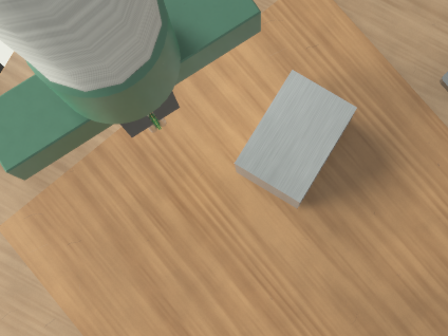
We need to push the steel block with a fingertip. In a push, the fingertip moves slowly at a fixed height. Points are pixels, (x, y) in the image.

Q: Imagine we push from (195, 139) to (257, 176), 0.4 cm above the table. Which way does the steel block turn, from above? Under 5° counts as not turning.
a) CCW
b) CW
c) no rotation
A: a
